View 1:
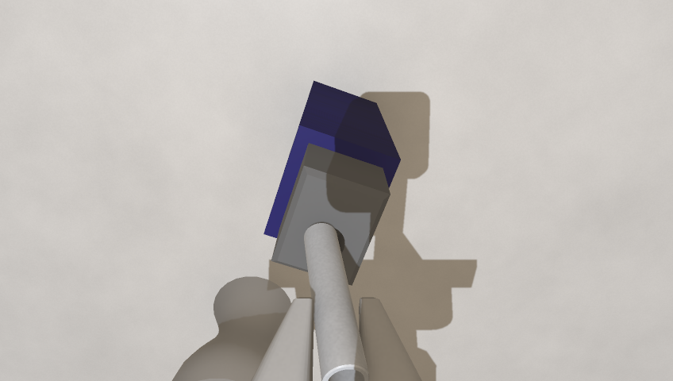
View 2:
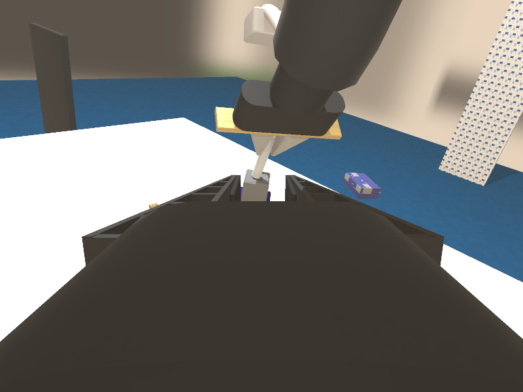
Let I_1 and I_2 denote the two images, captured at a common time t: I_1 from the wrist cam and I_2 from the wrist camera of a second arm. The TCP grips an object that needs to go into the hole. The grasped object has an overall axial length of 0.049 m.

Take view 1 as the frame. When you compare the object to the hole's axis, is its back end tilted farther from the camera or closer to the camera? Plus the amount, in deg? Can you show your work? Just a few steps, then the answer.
If it were straight, the object would be seen about 27° from end-on
It's seen about 36° from end-on
Its back end leans 36 - 27 = 9° farther from the camera, so its tip points closer to the camera
Answer: farther, 9 deg
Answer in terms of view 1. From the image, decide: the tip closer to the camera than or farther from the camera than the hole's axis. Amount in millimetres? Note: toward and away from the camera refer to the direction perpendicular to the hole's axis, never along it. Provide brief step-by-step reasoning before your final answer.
View 1: tip at (320, 236), hole at (326, 243)
View 2: tip at (255, 176), hole at (257, 178)
Let g be the gap along the axis, d the offset away from view 1's camera, and s the offset to the right in view 1
s ≈ -1.7 mm
In view 1 it looks -1.8 mm out along the axis: 0.46 g + 0.89 d + 0.01 s = -1.8
In view 2 it looks 1.9 mm out along the axis: 0.9 g - 0.41 d + 0.11 s = 1.9
Solving: g = 1.1 mm, d = -2.6 mm
Answer: closer, 2.6 mm
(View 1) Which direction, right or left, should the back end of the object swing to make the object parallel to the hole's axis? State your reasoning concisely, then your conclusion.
Tip at (320, 236)
30 mm back along its center line: (333, 312)
If it were straight, that would be at (316, 296)
The difference has a component of 18.6 px right
At about 4.39 px/mm, that's 18.6 / 4.39 = 4.2 mm
Its back end leans asin(4.2 / 30) = 8° that way, so its tip points left
Answer: left
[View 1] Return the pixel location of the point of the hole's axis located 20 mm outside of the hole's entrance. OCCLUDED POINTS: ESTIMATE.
(324, 280)
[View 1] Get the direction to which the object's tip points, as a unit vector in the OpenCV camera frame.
[-0.13, -0.50, 0.86]
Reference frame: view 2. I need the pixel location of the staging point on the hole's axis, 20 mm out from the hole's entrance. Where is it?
(260, 160)
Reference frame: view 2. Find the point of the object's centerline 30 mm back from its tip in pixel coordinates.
(265, 151)
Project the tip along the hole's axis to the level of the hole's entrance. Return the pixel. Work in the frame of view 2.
(255, 176)
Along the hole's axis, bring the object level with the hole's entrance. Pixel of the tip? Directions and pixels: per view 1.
(320, 235)
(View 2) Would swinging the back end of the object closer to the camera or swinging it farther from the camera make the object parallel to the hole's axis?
farther
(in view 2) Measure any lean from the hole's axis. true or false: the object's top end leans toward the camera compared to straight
true
